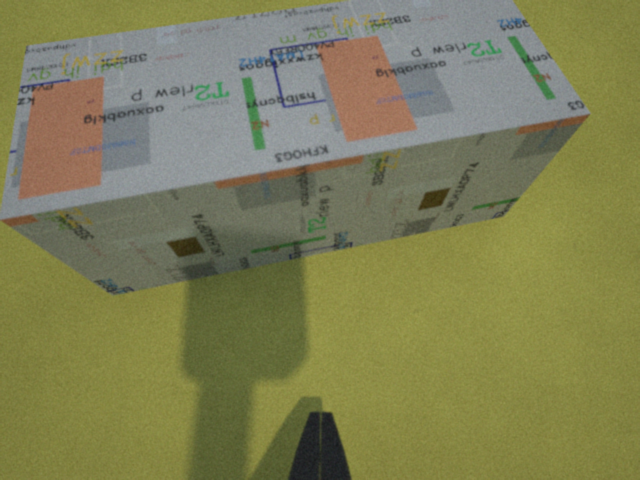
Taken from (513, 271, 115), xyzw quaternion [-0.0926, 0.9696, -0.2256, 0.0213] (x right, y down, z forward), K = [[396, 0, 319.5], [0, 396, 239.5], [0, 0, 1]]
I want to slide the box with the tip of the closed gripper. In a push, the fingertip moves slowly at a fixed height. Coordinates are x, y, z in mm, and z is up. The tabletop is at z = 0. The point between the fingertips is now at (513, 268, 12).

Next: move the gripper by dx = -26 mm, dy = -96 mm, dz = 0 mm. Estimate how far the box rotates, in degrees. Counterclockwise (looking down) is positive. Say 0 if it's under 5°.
22
